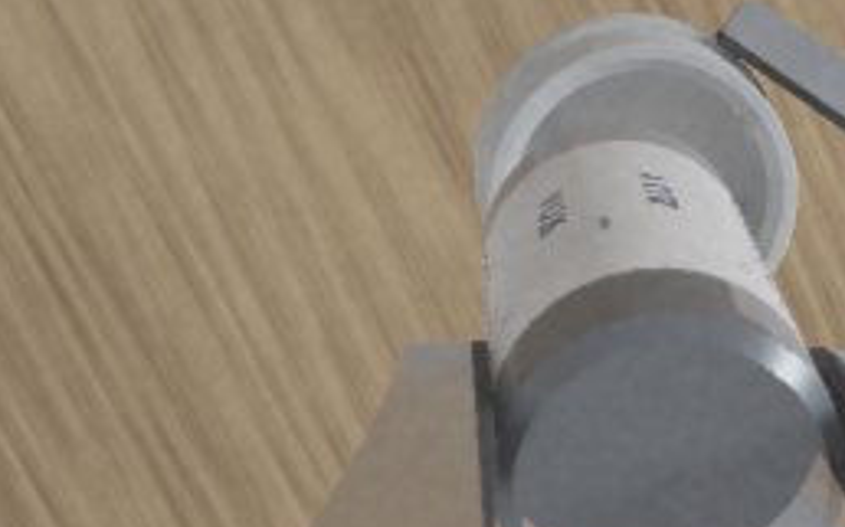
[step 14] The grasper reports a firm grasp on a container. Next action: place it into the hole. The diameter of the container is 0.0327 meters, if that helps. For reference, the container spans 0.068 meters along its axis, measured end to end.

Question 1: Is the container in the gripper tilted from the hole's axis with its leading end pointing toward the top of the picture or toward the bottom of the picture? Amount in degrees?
up, 5°
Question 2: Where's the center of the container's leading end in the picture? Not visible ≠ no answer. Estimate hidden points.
[609, 241]
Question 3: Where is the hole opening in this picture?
[642, 199]
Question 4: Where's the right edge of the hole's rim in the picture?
[770, 199]
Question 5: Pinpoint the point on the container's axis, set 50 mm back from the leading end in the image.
[650, 405]
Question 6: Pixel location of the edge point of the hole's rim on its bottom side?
[638, 320]
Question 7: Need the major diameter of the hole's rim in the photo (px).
257 px
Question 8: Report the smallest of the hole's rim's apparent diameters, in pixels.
245 px
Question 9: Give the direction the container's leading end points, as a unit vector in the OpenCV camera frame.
[0.02, -0.33, 0.94]
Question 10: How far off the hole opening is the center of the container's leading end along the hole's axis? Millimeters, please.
Unclear from nearly end-on: probably 17 to 43 mm. A look from the side would settle it.
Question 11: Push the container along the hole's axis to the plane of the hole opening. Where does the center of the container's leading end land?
[593, 196]
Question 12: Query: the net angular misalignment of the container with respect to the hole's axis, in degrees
5°
